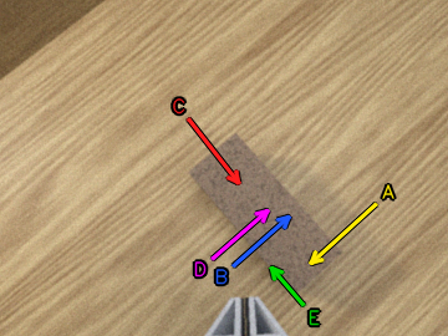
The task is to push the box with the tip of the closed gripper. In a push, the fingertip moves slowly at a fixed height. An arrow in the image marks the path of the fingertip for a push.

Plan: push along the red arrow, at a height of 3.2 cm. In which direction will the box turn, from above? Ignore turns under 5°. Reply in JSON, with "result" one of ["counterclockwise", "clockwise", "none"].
{"result": "none"}
